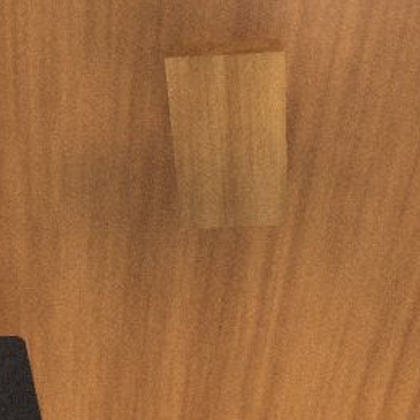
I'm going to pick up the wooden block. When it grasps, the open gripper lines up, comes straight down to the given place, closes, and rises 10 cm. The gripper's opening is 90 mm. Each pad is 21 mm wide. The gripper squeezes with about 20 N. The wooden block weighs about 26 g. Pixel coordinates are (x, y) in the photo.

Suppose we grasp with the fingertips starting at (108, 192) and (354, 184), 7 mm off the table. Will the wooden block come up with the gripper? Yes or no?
Yes
